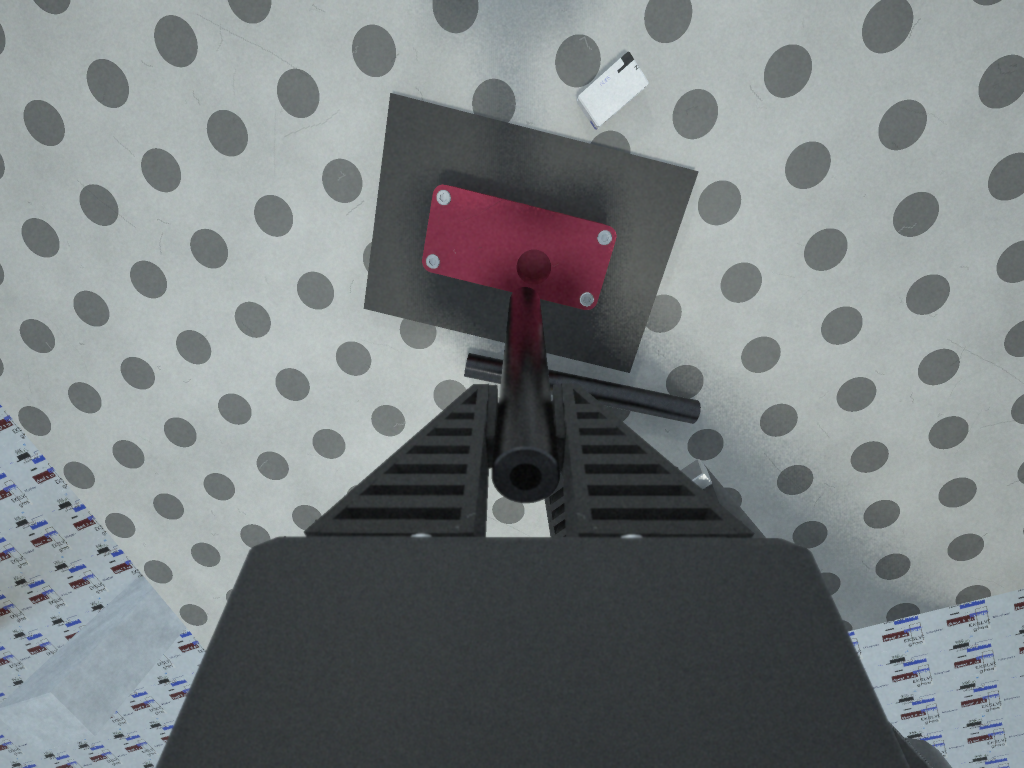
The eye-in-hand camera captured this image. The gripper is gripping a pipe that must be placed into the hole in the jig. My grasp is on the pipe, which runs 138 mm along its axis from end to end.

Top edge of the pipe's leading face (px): (524, 286)
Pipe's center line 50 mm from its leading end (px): (524, 337)
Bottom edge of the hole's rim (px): (533, 284)
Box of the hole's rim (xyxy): [516, 249, 551, 284]
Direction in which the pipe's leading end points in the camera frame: [0.02, -0.42, 0.91]
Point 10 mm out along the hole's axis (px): (533, 269)

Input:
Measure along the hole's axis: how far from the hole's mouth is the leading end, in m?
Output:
Can't tell exactly when looking along the axis: about 0.0100 to 0.0350 m. A side view would help.
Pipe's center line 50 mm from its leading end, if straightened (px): (520, 327)
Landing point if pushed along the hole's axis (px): (525, 296)

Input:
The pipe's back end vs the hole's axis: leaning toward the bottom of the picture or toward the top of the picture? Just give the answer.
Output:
Down

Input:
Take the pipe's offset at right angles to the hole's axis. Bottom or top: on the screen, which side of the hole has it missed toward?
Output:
bottom

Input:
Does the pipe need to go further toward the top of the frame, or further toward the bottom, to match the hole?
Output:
Further toward the top

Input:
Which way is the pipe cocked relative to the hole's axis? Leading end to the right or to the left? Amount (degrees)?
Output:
Left, 2 degrees

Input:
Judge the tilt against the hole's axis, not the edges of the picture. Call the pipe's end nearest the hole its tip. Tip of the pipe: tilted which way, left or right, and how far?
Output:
2° to the left
